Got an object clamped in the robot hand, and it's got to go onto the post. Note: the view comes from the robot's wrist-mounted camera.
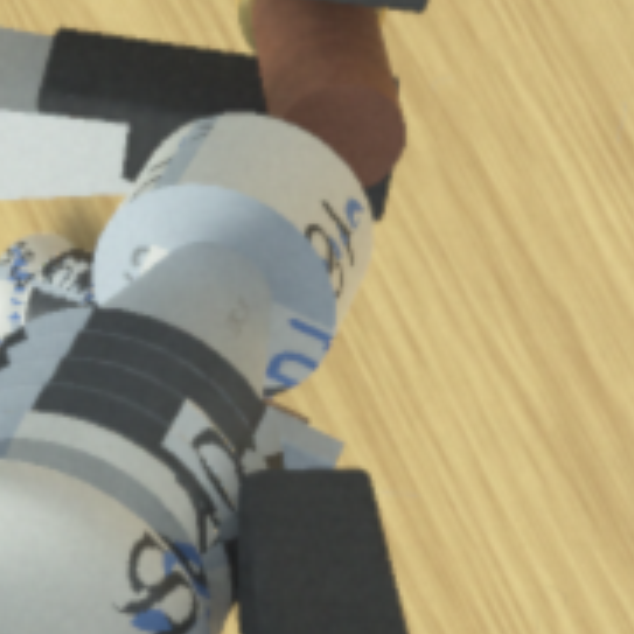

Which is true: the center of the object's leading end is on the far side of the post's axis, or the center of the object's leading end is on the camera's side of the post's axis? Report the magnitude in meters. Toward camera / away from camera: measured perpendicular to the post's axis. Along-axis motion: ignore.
Far side, 0.0040 m
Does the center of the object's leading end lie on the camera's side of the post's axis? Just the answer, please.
No
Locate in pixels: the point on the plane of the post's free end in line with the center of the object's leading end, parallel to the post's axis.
(251, 193)
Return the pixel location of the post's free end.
(340, 140)
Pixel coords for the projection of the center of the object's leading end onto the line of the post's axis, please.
(346, 166)
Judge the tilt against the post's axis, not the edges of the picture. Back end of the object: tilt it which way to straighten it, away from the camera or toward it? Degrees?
Away from the camera, 9°
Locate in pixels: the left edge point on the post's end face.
(275, 152)
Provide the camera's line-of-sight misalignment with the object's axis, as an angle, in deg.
34 deg
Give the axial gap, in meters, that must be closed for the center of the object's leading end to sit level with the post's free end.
0.0043 m
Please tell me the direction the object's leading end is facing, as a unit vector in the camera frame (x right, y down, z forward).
[0.36, -0.52, 0.77]
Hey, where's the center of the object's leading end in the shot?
(255, 220)
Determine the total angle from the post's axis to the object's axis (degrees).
22 deg
